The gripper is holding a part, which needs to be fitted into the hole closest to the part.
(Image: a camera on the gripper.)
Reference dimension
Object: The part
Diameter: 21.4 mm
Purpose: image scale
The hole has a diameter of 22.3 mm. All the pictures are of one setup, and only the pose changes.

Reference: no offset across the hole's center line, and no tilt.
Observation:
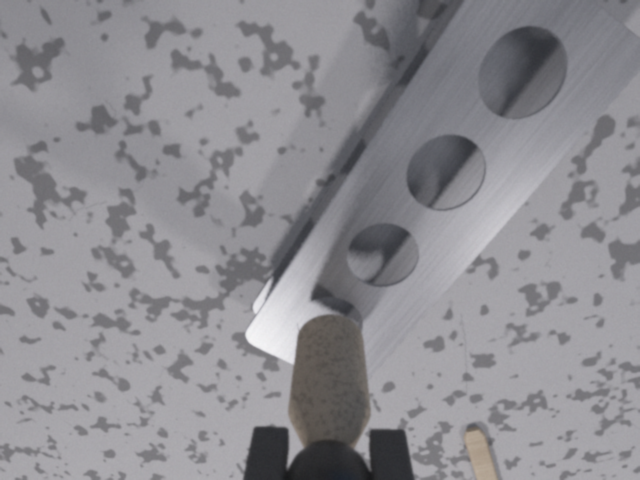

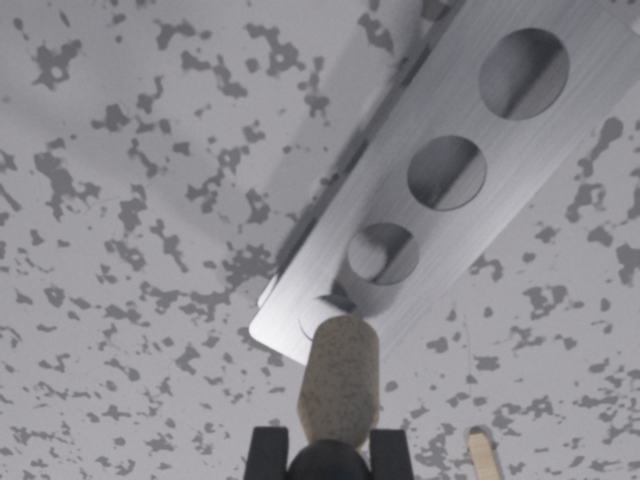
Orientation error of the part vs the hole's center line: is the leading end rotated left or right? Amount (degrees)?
3.0° right

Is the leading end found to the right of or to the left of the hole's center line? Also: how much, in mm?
5.2 mm right

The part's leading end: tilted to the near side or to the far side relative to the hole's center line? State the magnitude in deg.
0.1° to the far side

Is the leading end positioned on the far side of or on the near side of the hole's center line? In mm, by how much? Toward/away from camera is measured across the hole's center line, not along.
0.3 mm to the near side
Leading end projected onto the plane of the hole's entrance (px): (346, 322)
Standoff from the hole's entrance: 10.5 mm

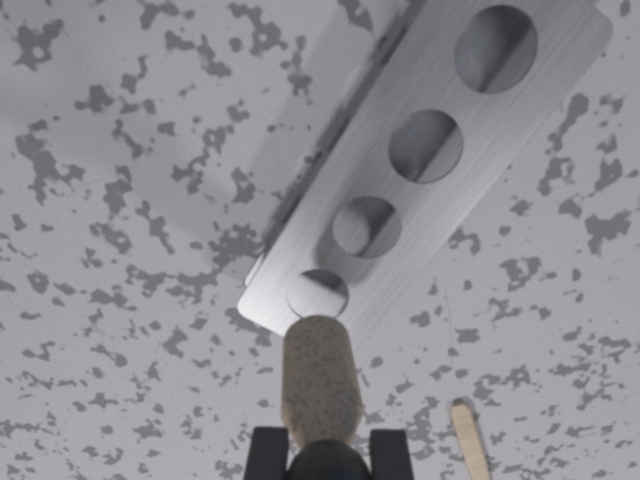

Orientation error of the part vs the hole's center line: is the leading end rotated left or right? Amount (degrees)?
5.0° left

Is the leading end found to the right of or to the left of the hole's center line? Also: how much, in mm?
0.4 mm right

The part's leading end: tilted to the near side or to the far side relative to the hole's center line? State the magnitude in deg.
0.3° to the far side

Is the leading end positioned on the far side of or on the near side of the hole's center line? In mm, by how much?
5.6 mm to the far side
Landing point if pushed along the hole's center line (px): (318, 310)
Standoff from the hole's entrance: 17.7 mm

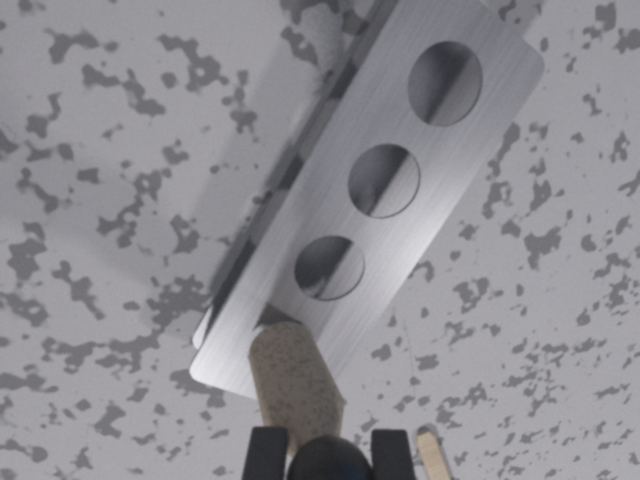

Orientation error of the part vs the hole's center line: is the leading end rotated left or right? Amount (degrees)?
5.3° left

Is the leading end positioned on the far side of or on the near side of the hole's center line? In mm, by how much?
0.3 mm to the near side
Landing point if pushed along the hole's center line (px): (281, 346)
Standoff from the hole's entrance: 1.9 mm
